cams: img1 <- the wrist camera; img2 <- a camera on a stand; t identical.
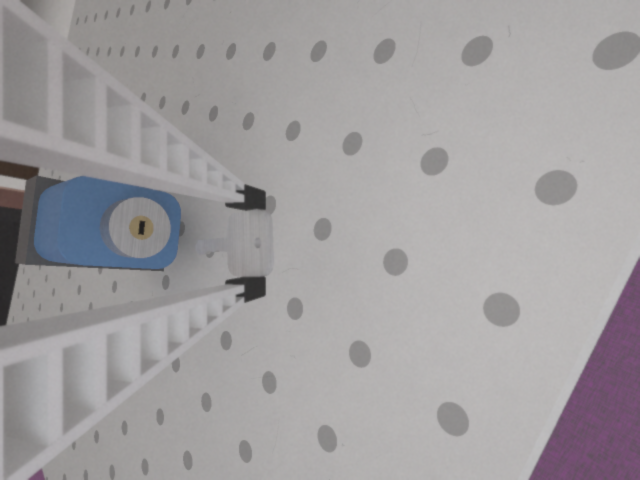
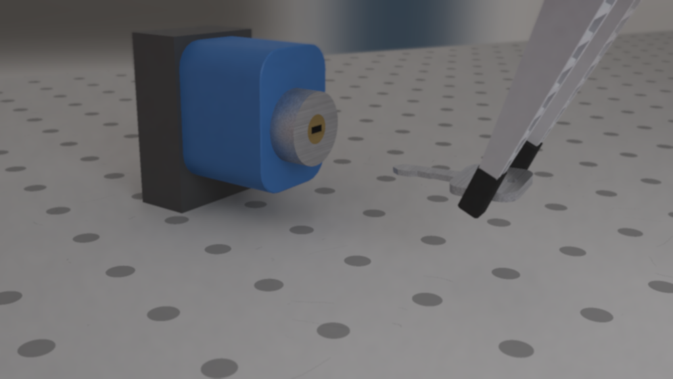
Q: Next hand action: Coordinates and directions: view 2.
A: Swing the held object's rear end 3 deg down in the image, pivoting on its leading end. Roll it 6 deg clockwise, as seen from its rear end. Move the held object 9.6 mm up in the image and 7.0 mm away from the camera. Then guide it straight in.
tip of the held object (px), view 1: [197, 247]
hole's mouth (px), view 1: [141, 227]
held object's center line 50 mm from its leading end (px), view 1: [269, 242]
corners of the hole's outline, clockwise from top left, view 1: [139, 220], [145, 221], [143, 235], [138, 234]
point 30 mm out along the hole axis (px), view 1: [170, 225]
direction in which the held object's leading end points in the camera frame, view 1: [-0.73, 0.05, 0.68]
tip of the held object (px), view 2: [394, 168]
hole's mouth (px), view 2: [316, 129]
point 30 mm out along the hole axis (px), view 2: [378, 140]
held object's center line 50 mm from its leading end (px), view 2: [524, 186]
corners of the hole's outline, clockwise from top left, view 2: [311, 127], [321, 124], [321, 131], [311, 134]
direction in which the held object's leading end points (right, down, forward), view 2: [-0.85, -0.14, 0.51]
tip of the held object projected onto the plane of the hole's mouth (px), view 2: [302, 150]
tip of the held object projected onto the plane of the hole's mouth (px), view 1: [153, 247]
